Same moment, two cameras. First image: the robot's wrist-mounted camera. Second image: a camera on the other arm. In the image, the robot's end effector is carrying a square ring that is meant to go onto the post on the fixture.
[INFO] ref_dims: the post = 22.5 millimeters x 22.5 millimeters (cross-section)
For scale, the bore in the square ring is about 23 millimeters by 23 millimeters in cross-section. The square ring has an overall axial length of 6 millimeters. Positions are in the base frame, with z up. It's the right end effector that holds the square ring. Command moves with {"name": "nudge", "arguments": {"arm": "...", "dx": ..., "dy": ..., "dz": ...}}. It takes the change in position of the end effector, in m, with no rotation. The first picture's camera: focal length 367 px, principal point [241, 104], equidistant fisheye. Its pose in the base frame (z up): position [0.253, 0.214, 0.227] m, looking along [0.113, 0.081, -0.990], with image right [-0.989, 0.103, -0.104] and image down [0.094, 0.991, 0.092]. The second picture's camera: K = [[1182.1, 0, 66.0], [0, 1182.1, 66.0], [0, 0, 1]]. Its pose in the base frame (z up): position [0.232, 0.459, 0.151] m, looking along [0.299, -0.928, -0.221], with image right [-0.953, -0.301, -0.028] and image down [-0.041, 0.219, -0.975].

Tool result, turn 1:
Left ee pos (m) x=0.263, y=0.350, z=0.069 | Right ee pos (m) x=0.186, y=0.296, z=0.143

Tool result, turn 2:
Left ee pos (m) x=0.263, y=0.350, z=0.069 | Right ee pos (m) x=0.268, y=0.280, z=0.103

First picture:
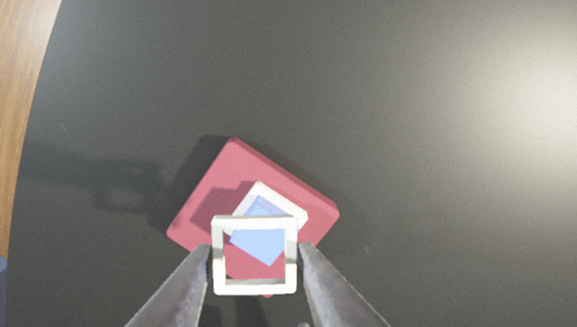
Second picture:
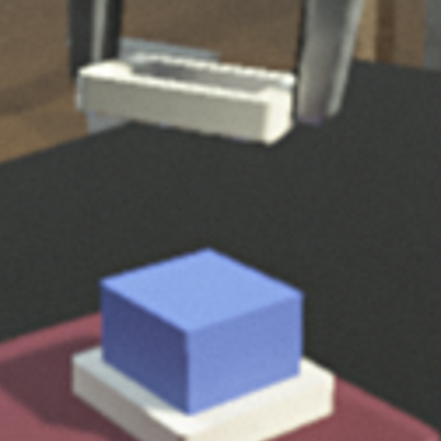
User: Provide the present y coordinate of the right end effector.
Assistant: 0.280 m

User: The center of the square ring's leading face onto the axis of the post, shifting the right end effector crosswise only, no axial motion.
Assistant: {"name": "nudge", "arguments": {"arm": "right", "dx": -0.002, "dy": 0.006, "dz": 0.000}}

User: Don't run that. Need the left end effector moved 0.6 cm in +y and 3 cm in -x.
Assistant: {"name": "nudge", "arguments": {"arm": "left", "dx": -0.030, "dy": 0.006, "dz": 0.000}}

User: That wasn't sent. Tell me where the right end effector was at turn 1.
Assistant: x=0.186, y=0.296, z=0.143
